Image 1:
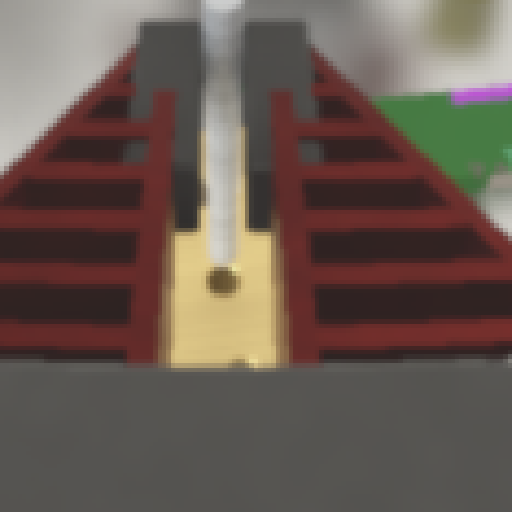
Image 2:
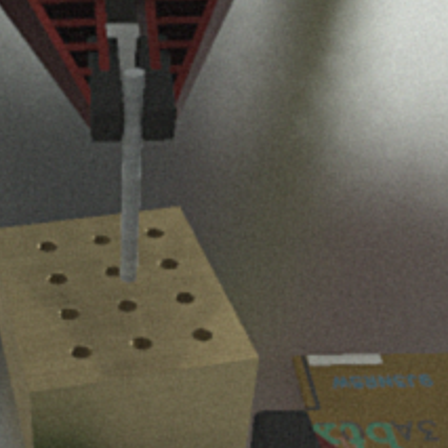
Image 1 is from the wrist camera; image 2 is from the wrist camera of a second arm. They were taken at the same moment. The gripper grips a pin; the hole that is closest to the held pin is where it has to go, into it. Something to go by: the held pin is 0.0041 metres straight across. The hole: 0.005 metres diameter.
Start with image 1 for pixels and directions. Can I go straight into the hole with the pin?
Yes. It's lined up and straight, so guide it straight in.
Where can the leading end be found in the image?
(223,251)
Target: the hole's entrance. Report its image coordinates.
(223,280)
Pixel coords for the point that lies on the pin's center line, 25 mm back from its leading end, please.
(223,150)
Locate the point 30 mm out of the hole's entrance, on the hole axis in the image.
(223,167)
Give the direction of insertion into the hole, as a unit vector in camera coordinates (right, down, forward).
[0.00, 0.68, 0.74]
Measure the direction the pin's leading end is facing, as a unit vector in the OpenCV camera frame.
[0.00, 0.68, 0.74]
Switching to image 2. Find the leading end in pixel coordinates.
(128,277)
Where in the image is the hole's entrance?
(127,305)
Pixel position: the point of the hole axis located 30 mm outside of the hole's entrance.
(130,202)
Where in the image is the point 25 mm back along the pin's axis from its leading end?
(130,188)
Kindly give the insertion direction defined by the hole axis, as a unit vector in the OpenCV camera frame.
[0.01, 0.74, 0.67]
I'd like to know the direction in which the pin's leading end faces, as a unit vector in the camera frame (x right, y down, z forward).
[0.01, 0.74, 0.67]
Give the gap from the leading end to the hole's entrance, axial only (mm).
8.6
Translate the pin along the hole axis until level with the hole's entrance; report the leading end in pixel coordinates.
(127,305)
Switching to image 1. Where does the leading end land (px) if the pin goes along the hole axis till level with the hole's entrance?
(223,280)
